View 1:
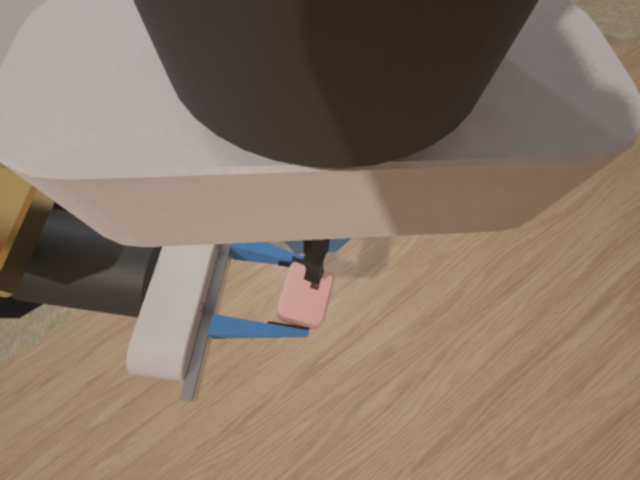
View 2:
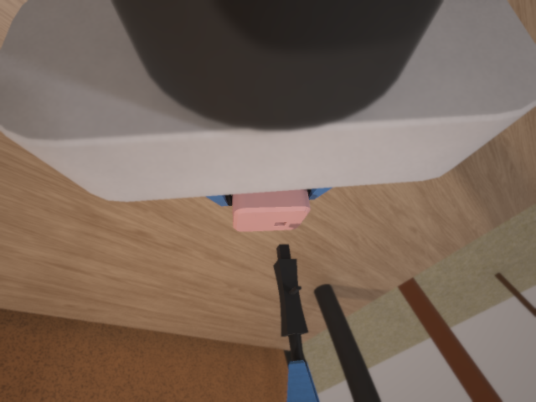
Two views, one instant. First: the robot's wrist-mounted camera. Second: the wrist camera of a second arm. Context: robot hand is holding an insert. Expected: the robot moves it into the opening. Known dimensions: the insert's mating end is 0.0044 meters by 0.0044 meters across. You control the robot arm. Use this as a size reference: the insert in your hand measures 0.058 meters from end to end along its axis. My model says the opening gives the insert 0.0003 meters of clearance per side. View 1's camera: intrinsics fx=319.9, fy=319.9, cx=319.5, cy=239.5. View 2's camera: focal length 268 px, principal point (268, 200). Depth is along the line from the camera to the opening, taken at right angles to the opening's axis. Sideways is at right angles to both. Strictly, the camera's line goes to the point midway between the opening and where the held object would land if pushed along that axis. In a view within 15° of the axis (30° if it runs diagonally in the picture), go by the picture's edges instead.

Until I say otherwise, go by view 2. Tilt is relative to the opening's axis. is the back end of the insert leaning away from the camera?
no

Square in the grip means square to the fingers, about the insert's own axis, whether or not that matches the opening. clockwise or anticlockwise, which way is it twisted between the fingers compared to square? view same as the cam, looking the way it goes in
clockwise

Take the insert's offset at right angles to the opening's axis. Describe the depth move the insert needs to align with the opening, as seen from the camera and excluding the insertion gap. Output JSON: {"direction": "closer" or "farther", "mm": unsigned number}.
{"direction": "farther", "mm": 2.3}

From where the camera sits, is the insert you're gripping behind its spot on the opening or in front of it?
In front
